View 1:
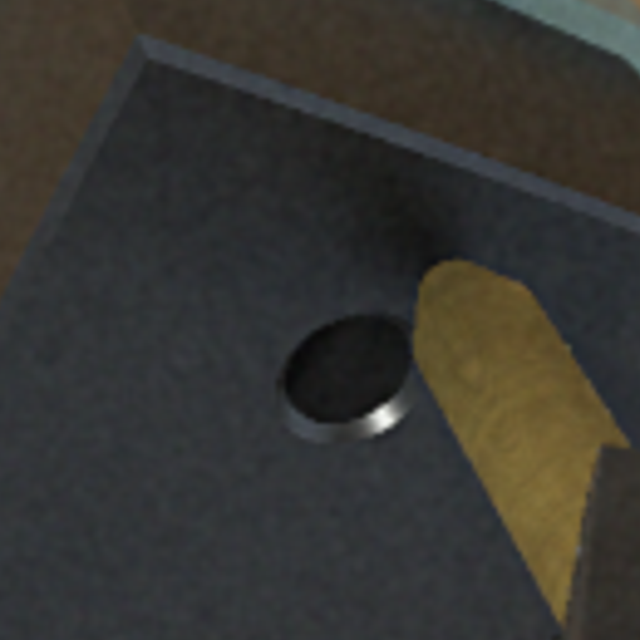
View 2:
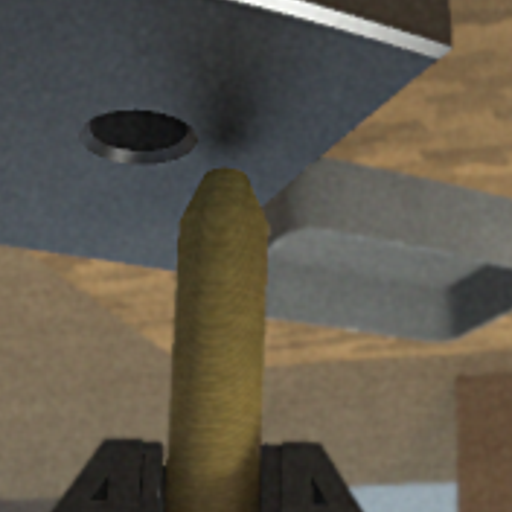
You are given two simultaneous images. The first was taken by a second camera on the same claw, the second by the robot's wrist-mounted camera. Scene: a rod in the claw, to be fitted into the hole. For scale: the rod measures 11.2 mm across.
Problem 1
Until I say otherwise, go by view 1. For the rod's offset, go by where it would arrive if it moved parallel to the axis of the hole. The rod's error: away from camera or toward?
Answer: Toward the camera.
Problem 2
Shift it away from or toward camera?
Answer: Away
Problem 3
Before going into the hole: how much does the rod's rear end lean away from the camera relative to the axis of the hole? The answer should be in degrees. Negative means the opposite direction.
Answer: 1
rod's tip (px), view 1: (449, 286)
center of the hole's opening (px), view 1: (353, 379)
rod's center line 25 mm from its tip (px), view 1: (562, 477)
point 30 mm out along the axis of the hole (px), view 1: (476, 613)
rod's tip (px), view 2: (225, 177)
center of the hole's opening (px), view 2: (138, 138)
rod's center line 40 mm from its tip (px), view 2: (212, 488)
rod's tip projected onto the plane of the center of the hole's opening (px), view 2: (226, 163)
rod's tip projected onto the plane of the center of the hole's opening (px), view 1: (440, 272)
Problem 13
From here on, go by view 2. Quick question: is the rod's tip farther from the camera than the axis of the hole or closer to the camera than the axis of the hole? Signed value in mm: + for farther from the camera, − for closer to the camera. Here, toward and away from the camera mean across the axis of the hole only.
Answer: 6
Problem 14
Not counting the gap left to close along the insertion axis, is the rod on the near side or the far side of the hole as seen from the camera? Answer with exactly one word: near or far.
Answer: far
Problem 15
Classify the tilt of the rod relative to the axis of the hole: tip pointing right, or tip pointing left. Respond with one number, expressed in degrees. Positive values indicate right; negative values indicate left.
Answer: 1
